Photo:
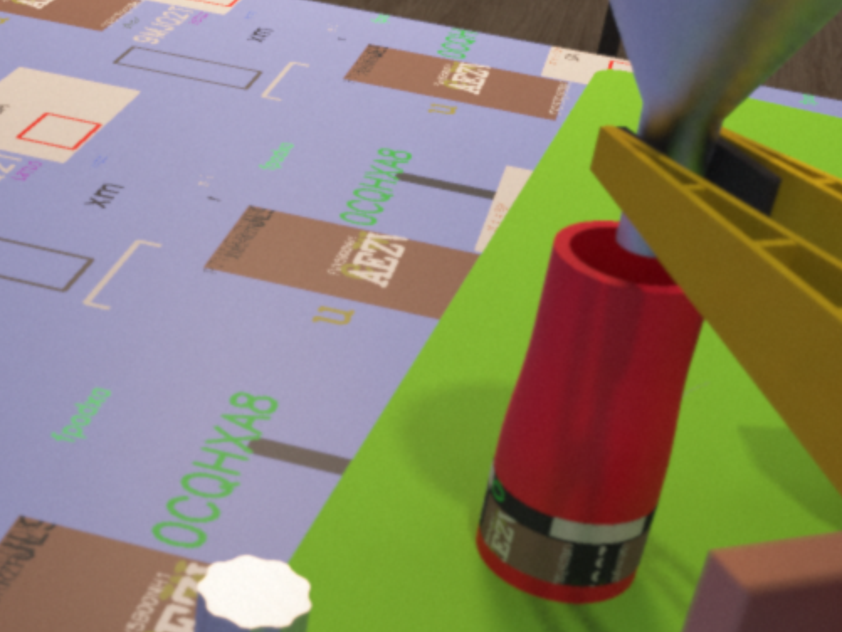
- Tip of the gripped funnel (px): [647, 243]
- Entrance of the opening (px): [635, 255]
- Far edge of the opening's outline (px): [642, 230]
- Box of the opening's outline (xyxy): [569, 226, 702, 286]
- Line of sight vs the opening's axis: 67°

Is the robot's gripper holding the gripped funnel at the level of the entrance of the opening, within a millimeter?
No
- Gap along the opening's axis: 5 mm
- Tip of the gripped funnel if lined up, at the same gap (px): [642, 230]
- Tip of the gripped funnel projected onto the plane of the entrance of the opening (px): [640, 268]

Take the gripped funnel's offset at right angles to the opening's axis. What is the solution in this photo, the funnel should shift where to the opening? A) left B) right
A

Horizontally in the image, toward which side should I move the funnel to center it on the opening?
The left.

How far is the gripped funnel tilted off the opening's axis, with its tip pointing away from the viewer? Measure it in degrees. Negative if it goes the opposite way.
0

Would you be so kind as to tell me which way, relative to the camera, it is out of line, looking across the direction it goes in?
Toward the camera

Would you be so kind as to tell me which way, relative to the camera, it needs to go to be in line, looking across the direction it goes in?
Away from the camera
